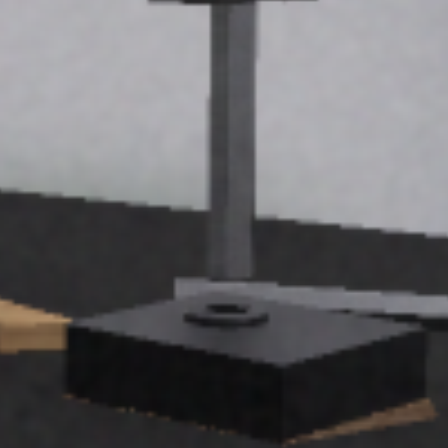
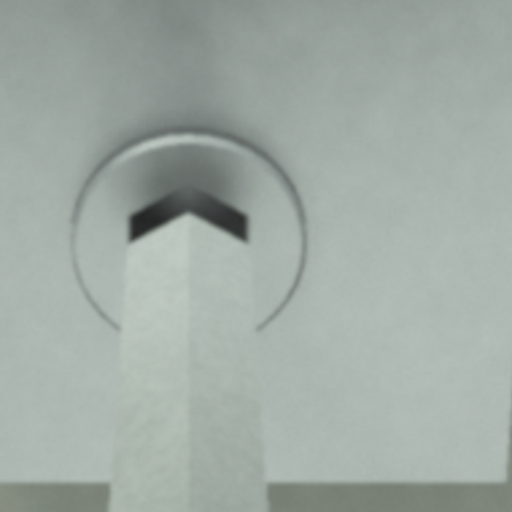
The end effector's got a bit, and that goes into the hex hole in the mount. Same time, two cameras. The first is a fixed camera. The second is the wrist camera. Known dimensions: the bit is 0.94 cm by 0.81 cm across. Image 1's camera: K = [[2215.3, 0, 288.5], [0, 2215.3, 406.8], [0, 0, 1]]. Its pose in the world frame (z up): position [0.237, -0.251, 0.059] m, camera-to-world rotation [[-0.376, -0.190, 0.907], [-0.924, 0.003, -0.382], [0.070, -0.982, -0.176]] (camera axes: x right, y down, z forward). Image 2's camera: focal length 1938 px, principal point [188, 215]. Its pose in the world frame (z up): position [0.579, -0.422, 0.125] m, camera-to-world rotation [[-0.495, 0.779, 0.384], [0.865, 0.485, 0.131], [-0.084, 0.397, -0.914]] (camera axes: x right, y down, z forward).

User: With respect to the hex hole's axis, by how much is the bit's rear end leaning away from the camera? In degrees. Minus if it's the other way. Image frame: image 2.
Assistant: 0.0

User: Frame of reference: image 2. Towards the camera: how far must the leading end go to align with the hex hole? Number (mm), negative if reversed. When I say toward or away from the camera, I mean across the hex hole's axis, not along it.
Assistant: -0.9

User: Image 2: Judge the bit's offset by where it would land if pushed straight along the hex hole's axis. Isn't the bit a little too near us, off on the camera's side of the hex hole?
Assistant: Yes
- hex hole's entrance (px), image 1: [226, 309]
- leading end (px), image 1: [230, 278]
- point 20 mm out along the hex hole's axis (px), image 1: [227, 206]
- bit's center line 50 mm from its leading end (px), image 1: [233, 15]
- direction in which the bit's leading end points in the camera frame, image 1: [-0.02, 0.97, 0.24]
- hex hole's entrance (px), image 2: [188, 248]
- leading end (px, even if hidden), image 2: [188, 273]
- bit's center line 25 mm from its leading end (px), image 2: [188, 466]
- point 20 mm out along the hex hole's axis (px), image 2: [188, 384]
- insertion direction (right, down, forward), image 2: [0.00, -0.40, 0.92]
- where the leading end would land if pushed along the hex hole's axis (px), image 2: [188, 236]
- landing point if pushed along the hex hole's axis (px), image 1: [230, 309]

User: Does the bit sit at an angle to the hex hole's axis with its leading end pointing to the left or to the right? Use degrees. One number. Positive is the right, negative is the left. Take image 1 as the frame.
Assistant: 0.0
